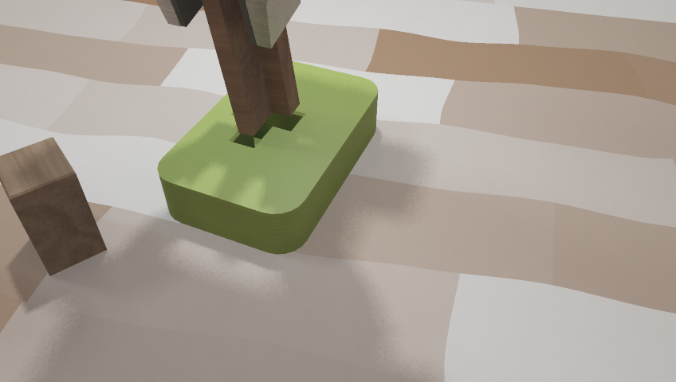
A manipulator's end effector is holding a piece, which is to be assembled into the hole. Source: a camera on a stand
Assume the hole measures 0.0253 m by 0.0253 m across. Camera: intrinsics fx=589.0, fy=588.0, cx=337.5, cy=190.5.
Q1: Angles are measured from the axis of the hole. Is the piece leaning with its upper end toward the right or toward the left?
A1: Its upper end is leaning toward the left.
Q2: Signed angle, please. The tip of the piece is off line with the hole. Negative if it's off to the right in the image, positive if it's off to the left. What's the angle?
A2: -6°
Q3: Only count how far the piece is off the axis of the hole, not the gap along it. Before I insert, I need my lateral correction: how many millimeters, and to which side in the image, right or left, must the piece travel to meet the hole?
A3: 0.9 mm, left
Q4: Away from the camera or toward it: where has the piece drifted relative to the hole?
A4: Toward it
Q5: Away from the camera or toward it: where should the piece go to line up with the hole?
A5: Away from it
